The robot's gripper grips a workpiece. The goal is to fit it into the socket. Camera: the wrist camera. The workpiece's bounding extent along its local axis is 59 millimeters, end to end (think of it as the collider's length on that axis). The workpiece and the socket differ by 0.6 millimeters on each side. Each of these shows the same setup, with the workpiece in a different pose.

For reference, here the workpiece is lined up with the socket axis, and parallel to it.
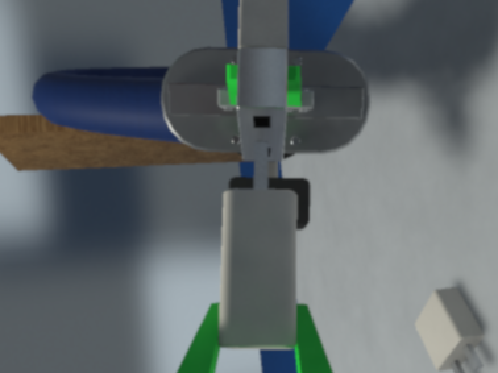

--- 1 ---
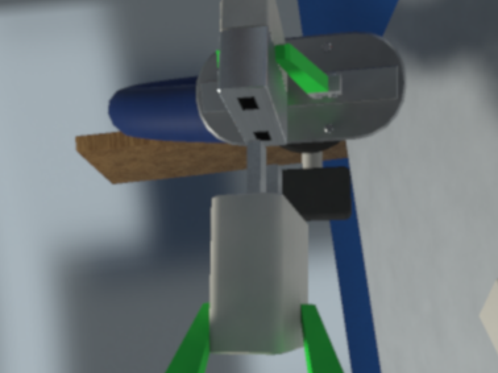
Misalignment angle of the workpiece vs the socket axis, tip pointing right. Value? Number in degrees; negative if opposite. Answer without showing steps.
-1

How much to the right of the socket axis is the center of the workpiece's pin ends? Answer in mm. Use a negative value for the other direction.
3.4

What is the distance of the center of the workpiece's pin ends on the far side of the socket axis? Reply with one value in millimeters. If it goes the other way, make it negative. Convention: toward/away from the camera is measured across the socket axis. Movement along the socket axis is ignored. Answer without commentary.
-0.7

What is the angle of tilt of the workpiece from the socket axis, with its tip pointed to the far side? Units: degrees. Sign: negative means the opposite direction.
-4

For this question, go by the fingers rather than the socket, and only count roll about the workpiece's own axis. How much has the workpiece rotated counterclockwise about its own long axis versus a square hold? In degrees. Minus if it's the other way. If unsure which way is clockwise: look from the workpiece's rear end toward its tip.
14

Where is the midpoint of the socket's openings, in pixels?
[256, 121]

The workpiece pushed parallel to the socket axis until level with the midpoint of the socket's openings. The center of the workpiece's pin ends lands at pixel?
[266, 120]

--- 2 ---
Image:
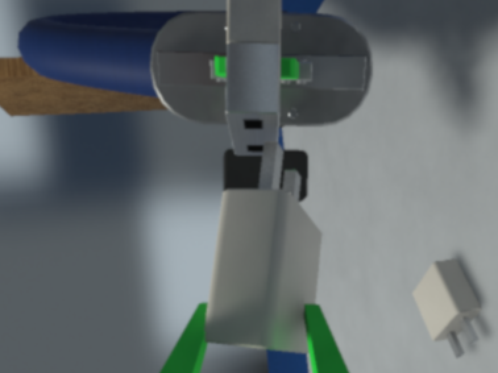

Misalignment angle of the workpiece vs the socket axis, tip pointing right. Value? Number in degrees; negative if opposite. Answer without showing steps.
6

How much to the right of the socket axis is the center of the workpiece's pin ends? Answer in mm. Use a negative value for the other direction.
9.4

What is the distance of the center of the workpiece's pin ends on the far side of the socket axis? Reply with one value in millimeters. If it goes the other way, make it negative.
7.9

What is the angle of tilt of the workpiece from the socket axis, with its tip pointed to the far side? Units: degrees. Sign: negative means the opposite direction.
6

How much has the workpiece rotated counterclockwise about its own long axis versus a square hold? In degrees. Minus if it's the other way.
18

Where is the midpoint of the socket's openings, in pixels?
[254, 137]

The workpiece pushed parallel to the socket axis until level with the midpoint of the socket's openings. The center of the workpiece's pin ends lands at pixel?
[284, 146]

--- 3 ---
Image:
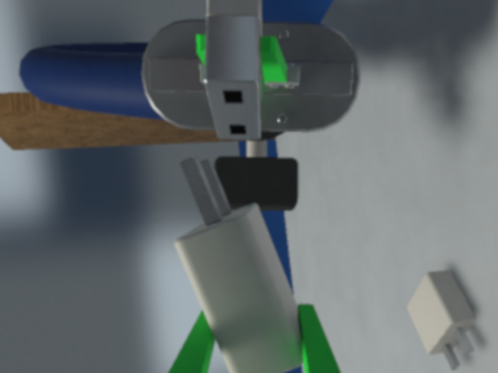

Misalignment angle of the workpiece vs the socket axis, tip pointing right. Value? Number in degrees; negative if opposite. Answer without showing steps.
-24

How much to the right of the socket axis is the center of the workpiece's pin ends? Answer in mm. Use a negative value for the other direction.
-11.0

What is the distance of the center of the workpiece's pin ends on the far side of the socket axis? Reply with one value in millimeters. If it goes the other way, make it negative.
-5.1

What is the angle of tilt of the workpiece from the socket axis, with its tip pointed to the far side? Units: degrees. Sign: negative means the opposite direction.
-16

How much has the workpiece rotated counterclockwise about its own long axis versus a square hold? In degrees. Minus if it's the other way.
2

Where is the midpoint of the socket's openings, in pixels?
[235, 114]

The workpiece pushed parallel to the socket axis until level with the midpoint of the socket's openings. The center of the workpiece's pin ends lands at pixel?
[198, 103]

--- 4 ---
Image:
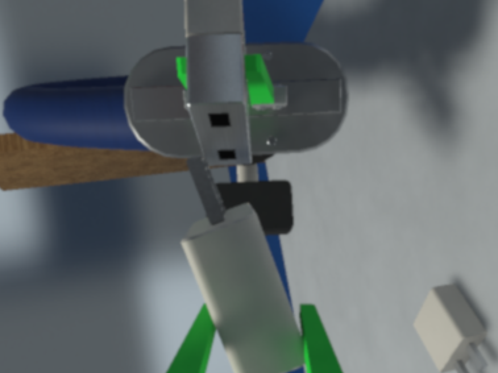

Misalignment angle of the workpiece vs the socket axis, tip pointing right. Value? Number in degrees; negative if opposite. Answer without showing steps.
-19

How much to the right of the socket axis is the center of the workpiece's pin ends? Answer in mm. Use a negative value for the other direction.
-7.8

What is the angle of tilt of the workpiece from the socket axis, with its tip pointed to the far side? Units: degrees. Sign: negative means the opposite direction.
-21

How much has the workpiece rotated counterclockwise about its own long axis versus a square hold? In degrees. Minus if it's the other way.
-5

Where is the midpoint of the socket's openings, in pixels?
[223, 138]

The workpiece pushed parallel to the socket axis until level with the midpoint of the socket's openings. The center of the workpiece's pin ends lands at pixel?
[195, 140]

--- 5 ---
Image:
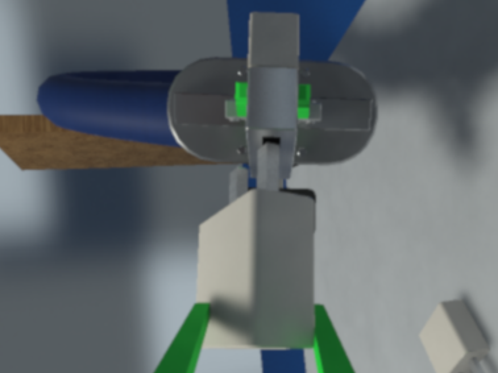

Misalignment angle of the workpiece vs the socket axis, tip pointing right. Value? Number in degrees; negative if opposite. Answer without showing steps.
-1

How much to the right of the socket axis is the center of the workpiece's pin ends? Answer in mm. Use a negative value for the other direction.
-5.8

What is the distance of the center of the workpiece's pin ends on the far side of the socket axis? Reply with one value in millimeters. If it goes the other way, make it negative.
1.4

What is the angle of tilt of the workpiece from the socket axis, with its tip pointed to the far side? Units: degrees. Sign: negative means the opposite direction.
0

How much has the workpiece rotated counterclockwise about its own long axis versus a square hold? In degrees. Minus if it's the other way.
-27

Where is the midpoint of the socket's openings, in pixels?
[271, 157]

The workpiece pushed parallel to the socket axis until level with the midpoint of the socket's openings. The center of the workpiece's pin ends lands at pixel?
[252, 158]

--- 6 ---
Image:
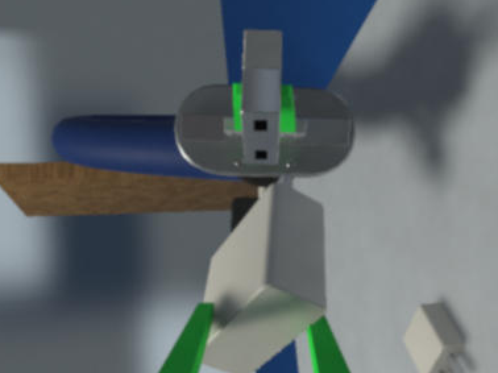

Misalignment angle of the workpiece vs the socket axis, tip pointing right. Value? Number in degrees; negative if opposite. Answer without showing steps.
3

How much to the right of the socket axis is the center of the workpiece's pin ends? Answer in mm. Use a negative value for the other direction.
3.2

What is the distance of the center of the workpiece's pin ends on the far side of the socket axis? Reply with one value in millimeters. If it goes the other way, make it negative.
-6.6

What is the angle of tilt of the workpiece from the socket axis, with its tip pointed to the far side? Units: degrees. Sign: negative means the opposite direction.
25

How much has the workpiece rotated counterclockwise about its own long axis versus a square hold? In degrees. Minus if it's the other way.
-31

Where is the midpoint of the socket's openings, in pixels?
[260, 141]

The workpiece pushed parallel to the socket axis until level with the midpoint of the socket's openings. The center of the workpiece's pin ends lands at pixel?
[269, 132]

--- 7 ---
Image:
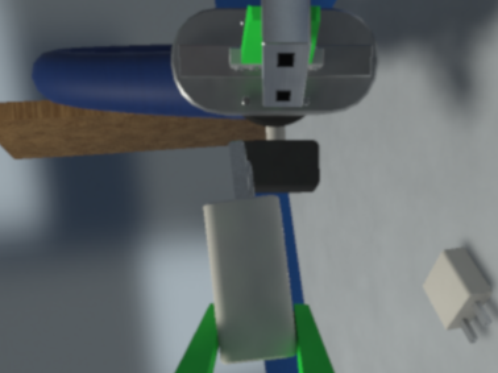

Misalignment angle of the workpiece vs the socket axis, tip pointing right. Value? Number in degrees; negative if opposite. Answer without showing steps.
-6

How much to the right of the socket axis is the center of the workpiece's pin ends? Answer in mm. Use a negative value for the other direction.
-14.1

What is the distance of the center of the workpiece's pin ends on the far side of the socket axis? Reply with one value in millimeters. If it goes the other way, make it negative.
-6.5

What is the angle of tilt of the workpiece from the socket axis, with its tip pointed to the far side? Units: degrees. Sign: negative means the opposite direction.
-6

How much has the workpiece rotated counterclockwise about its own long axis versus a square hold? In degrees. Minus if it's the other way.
3

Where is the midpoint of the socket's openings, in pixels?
[284, 79]

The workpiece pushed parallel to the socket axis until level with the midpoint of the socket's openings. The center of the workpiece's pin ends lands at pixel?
[240, 68]
